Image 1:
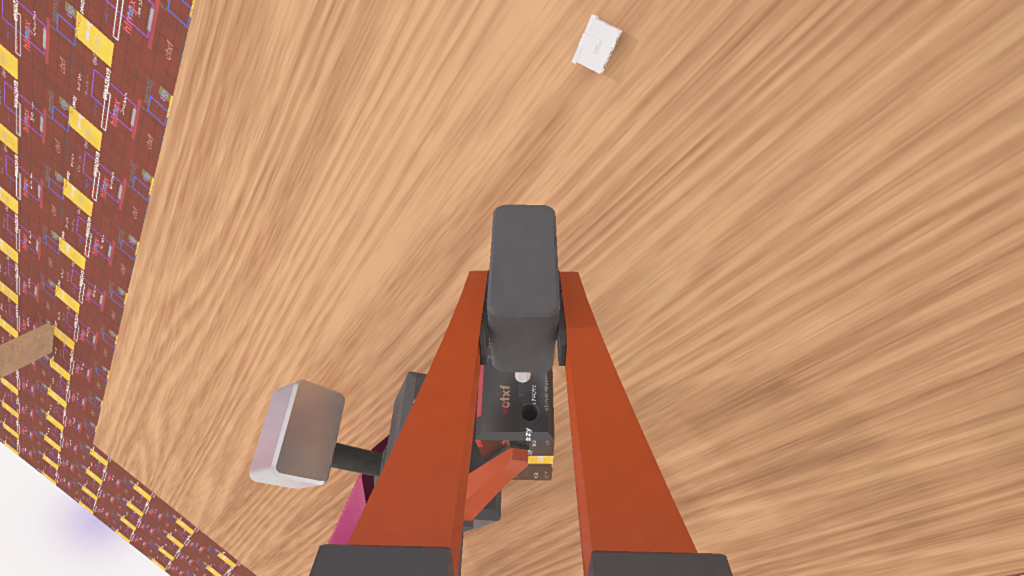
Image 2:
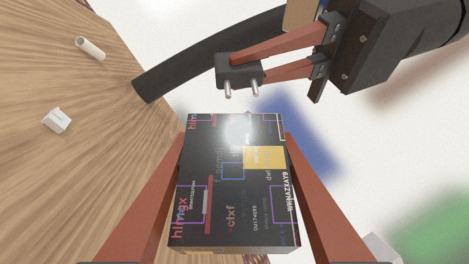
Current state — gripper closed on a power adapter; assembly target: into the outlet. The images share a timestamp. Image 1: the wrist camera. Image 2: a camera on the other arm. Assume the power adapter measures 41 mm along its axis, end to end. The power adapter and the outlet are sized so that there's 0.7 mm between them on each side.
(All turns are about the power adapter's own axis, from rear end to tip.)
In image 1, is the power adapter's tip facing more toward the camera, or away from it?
Away
